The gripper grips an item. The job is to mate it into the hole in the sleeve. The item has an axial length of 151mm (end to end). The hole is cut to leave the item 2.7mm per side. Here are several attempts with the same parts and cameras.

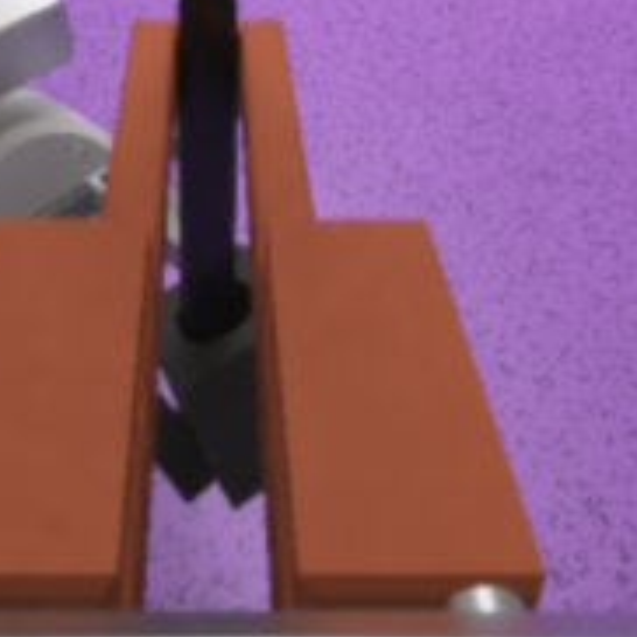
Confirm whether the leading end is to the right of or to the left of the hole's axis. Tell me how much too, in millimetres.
1.4 mm left
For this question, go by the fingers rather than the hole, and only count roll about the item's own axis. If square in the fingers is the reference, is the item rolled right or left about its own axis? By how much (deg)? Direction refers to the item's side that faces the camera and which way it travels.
22° right

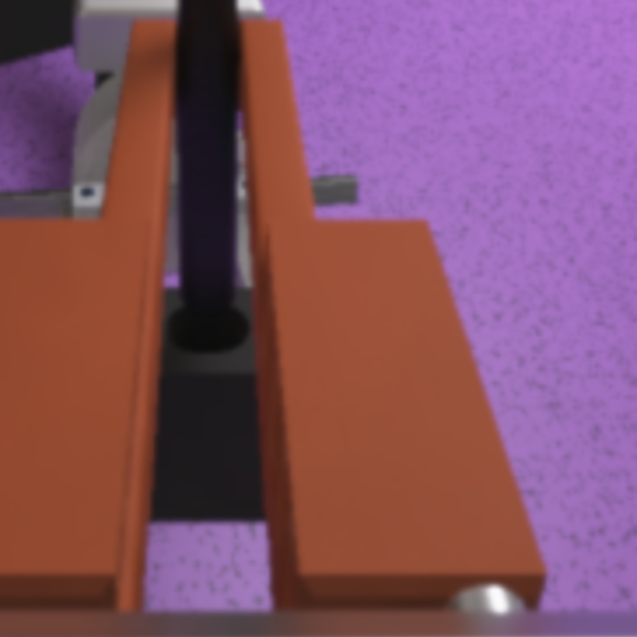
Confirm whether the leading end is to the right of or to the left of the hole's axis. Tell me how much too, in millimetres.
0.0 mm
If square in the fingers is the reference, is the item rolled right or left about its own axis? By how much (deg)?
0°
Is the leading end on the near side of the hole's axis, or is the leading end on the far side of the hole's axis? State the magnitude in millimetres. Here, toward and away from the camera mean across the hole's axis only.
0.0 mm

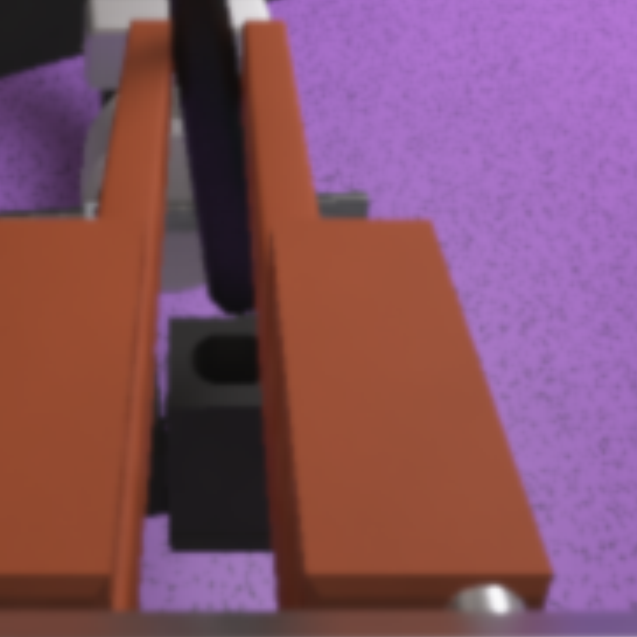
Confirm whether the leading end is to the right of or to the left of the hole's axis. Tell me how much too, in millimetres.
0.8 mm right
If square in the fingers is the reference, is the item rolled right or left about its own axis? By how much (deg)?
0°
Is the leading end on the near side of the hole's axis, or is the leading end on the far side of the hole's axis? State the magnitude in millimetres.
3.1 mm to the far side

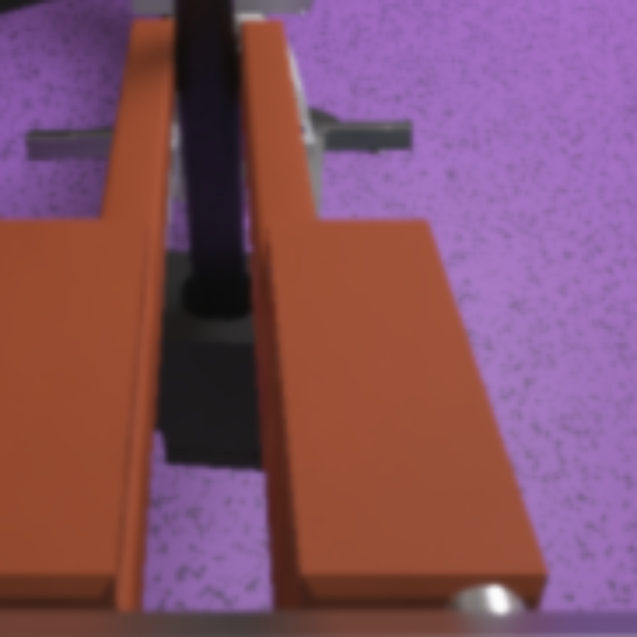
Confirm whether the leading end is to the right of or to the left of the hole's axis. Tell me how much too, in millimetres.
0.0 mm
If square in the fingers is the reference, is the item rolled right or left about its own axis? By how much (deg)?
6° left
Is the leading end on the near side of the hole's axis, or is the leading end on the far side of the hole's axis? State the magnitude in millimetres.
0.3 mm to the far side

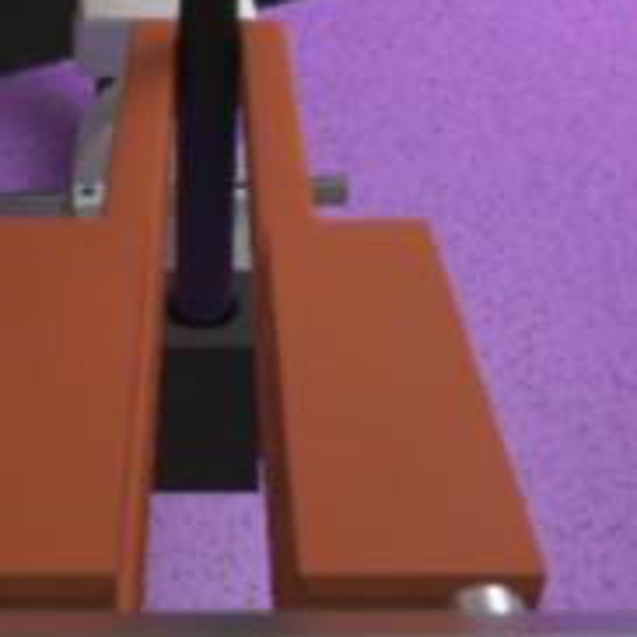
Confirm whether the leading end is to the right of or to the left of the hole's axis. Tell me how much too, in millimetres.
0.4 mm right
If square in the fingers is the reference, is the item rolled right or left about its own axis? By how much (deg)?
1° right
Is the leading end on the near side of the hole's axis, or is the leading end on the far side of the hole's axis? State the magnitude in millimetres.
12.2 mm to the near side

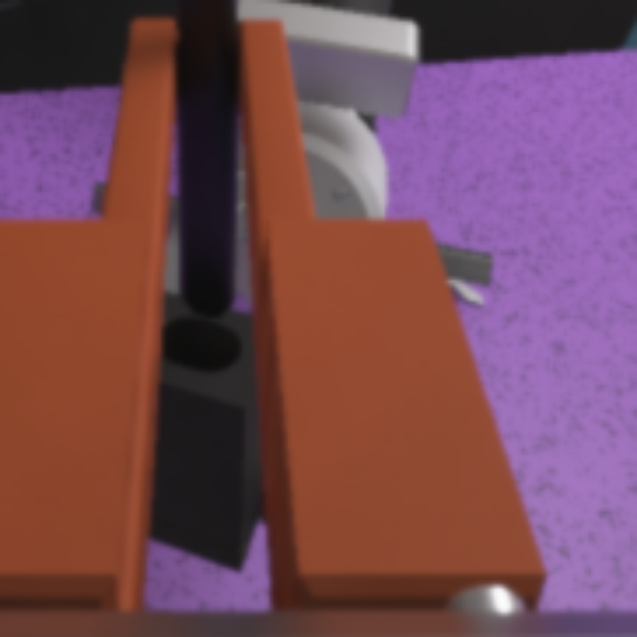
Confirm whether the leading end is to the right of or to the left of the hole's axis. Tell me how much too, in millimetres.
1.7 mm right
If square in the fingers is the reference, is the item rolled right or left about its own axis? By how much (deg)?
19° left
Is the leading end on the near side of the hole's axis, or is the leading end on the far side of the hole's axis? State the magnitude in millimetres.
5.2 mm to the far side

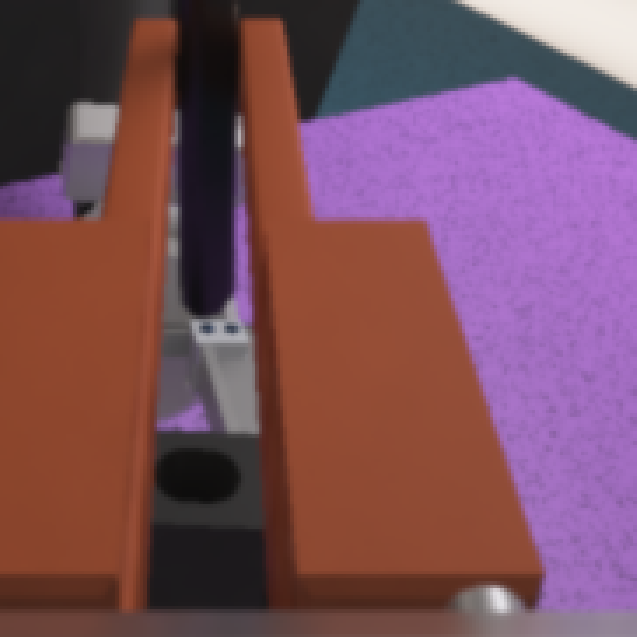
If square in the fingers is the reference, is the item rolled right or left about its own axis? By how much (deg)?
28° right
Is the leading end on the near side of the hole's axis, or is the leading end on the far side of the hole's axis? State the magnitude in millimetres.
12.4 mm to the far side

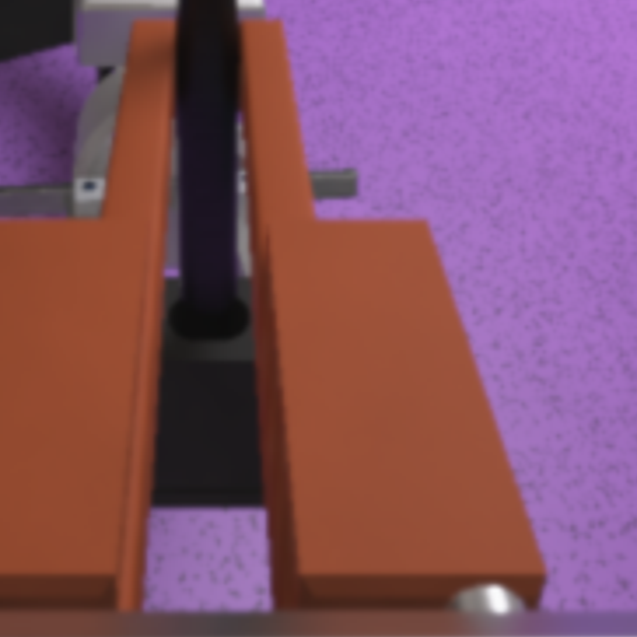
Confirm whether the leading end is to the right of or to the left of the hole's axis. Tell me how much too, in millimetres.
0.1 mm left
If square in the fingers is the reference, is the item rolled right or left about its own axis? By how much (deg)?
0°
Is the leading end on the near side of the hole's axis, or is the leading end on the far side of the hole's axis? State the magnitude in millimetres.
2.1 mm to the near side
